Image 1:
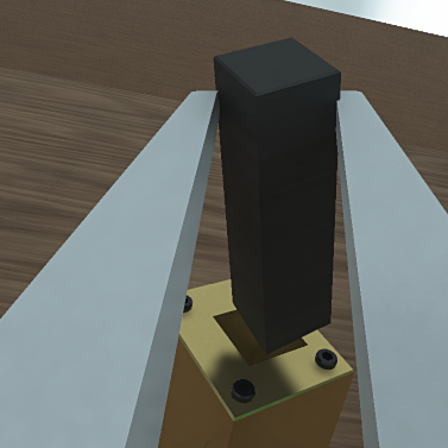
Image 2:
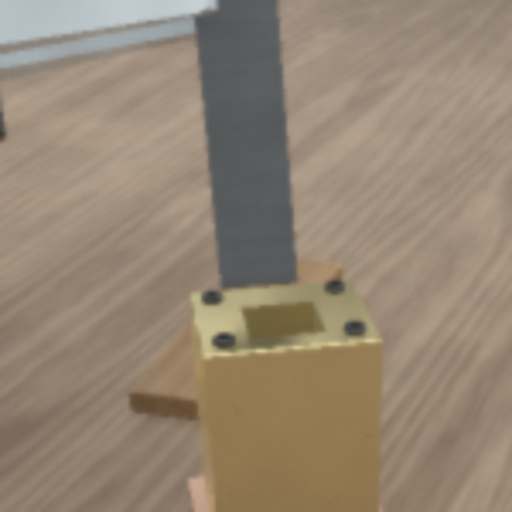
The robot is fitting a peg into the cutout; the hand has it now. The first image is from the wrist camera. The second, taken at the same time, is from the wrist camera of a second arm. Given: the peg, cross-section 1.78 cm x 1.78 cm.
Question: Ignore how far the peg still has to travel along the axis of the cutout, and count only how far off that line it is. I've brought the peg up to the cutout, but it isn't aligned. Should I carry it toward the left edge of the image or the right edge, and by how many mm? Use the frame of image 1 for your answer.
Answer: The left edge, 3.9 mm
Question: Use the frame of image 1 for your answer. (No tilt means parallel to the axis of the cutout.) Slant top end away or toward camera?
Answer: away
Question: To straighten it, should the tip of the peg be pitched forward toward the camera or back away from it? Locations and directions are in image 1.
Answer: The tip should be pitched forward toward the camera.
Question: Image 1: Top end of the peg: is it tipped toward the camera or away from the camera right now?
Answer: toward
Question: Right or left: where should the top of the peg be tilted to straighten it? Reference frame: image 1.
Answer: right
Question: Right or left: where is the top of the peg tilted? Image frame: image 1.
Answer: left
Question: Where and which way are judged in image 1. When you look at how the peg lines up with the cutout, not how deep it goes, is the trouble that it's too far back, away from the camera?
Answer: No
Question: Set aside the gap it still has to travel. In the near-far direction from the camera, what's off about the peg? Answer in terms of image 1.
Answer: It's too near the camera.
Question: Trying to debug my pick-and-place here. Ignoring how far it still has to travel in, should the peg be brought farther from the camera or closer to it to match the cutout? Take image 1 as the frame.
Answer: Farther
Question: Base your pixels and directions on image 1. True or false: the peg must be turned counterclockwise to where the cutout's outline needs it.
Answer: True
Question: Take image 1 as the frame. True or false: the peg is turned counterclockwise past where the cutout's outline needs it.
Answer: False
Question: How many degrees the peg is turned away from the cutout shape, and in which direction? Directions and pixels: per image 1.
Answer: 5° clockwise
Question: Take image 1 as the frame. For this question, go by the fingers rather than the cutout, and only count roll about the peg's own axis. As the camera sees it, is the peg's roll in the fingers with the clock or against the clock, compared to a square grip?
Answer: against the clock
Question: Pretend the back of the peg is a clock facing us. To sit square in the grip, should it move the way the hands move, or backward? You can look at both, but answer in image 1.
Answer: It should move the way the hands move, 31°.
